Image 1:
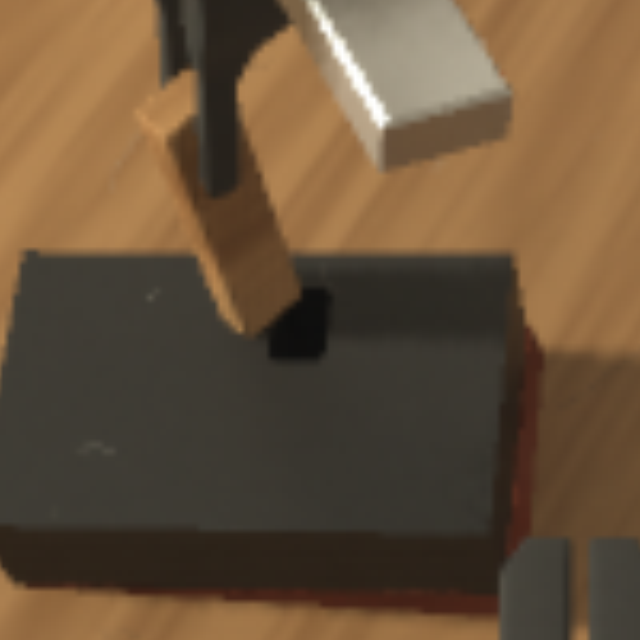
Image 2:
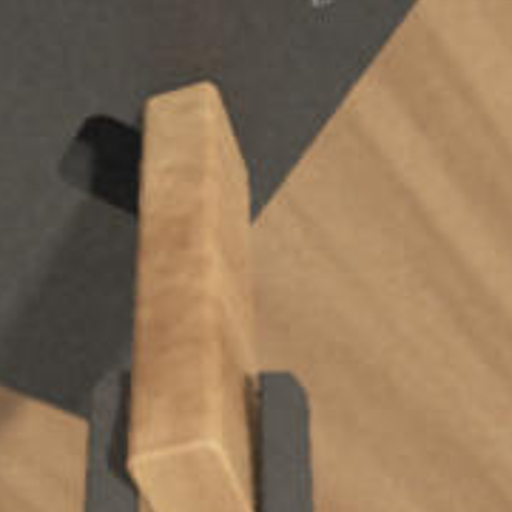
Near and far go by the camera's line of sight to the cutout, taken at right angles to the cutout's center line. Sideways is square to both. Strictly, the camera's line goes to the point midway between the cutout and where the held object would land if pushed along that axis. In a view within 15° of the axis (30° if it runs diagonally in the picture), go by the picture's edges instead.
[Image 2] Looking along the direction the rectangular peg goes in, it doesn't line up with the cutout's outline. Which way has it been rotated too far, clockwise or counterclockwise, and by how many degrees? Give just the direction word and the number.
clockwise 41
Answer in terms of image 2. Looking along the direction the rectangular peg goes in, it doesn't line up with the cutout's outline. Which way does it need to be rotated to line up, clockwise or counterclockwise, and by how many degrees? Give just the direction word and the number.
counterclockwise 41
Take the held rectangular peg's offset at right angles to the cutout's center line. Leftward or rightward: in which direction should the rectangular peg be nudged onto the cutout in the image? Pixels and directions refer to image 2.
Leftward
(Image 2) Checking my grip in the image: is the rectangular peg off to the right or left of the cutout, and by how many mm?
Right, 5.2 mm
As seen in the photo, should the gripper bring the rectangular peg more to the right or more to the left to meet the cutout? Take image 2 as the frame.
It should bring it more to the left.
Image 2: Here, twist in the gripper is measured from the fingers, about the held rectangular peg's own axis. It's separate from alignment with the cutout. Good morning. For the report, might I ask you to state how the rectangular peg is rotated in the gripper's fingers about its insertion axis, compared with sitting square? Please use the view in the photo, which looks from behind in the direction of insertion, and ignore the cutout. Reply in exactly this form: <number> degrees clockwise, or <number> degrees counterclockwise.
18 degrees counterclockwise
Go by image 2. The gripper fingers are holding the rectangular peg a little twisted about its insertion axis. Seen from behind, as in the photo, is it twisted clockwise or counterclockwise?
Counterclockwise
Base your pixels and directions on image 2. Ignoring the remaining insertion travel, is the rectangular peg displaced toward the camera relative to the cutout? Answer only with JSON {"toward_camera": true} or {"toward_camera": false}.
{"toward_camera": true}
